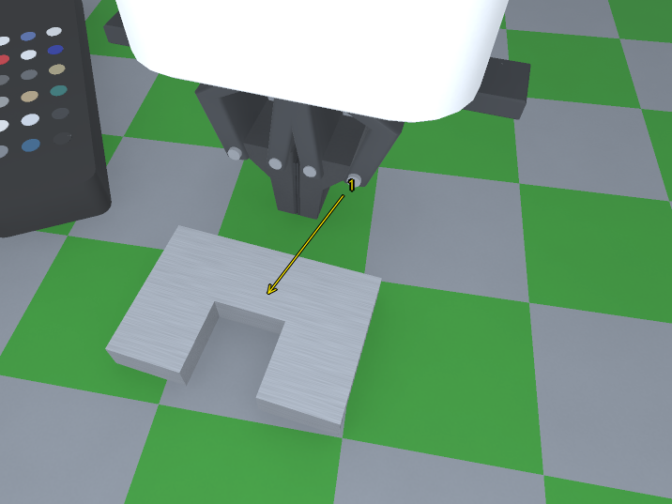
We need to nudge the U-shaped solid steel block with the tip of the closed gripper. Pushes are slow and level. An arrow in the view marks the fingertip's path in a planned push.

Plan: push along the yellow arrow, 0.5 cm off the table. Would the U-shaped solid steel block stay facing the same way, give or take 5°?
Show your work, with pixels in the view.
The push goes from [343, 195] to [268, 293].
In the view, it goes mostly down.
The center of mass is at [253, 313].
The push's line passes through the center of mass.
Pushing down, through the center of mass, slides it with almost no turn.
Answer: Yes
